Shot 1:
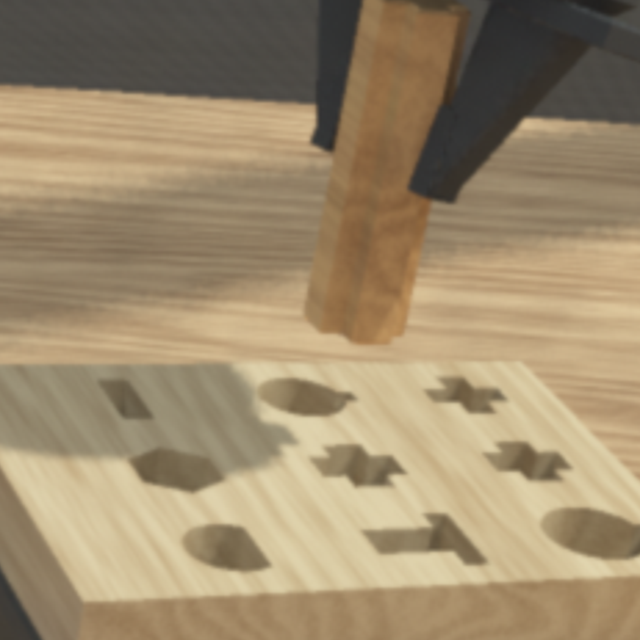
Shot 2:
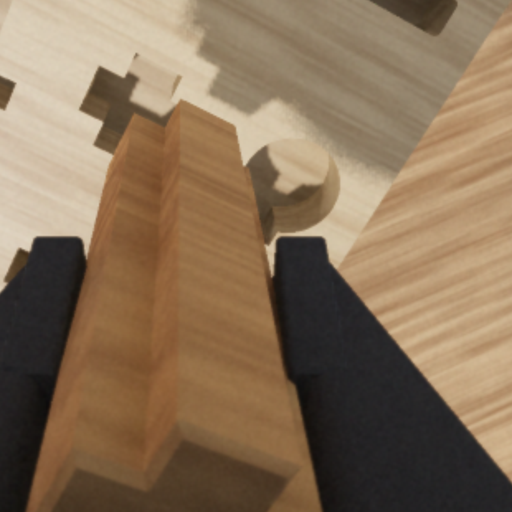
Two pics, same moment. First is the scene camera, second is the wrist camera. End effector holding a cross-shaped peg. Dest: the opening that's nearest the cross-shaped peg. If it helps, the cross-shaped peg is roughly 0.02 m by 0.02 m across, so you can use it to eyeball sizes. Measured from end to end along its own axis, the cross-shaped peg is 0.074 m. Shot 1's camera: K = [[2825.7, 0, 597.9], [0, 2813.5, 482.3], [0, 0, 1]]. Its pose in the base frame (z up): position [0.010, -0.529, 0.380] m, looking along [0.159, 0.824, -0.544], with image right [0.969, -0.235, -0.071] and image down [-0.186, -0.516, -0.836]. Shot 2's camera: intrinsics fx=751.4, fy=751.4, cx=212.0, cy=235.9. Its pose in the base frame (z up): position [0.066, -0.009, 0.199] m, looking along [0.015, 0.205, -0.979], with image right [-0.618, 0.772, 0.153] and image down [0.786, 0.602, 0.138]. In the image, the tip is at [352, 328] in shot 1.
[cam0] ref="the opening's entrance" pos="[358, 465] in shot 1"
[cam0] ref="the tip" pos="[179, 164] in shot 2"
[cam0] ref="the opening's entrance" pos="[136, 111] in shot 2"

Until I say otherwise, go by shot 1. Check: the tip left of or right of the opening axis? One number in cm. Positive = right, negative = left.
-0.7
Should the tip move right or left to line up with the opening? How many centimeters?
Right, 0.7 cm
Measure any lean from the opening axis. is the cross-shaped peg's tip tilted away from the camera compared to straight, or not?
no
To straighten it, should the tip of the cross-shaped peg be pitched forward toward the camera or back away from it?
The tip should be pitched back away from the camera.
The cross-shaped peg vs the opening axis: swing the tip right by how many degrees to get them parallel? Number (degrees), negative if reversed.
1
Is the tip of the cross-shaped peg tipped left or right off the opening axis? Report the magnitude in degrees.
Left, 1 deg
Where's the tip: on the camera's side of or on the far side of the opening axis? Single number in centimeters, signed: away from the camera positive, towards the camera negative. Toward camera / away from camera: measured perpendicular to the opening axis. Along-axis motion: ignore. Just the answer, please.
0.6
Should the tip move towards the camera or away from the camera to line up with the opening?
Towards
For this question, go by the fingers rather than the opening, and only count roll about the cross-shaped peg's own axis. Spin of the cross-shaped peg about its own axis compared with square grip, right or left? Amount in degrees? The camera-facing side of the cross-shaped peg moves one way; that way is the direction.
Left, 28 deg
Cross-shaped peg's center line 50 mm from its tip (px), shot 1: [396, 108]
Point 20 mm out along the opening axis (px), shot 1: [373, 383]
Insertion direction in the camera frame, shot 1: [-0.21, 0.89, 0.41]
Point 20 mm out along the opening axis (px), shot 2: [127, 141]
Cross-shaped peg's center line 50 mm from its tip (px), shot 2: [177, 348]
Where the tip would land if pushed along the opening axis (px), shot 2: [183, 116]
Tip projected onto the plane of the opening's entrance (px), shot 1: [330, 448]
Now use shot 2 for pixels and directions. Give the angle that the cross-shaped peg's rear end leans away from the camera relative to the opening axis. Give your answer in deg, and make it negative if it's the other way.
3
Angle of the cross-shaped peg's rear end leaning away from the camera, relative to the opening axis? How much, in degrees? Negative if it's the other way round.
3
